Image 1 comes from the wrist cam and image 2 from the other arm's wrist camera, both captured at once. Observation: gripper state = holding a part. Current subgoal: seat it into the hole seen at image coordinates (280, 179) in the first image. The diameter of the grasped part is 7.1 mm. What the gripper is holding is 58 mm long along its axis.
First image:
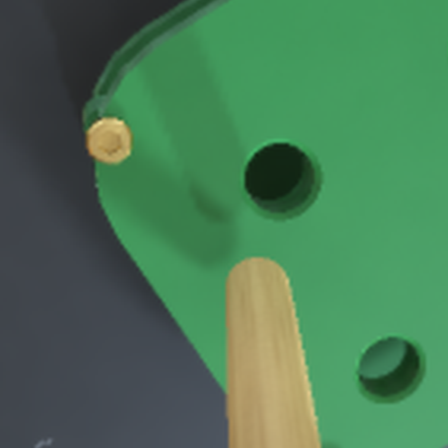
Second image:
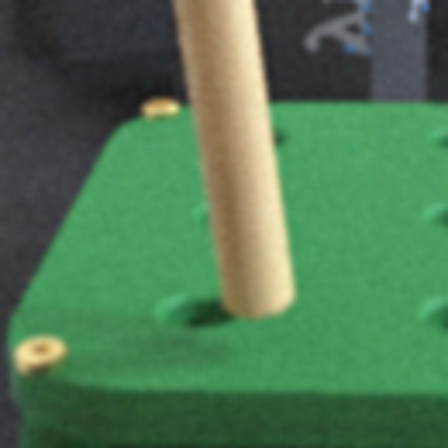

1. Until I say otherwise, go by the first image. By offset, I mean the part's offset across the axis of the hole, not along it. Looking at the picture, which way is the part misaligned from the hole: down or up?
Down
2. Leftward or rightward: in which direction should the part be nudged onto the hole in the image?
Rightward
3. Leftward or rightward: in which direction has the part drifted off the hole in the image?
Leftward
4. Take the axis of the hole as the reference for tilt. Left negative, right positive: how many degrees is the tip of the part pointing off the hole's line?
9°
